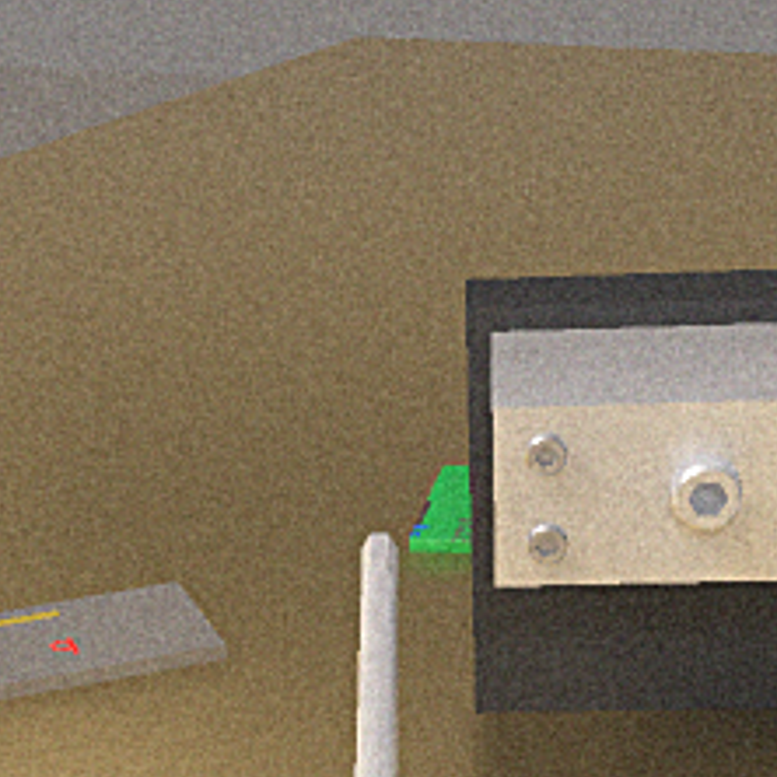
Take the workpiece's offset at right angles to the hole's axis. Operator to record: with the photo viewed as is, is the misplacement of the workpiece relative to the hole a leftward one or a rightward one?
Leftward
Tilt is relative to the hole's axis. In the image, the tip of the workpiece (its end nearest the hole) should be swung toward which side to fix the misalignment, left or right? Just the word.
right
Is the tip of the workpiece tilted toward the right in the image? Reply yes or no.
no
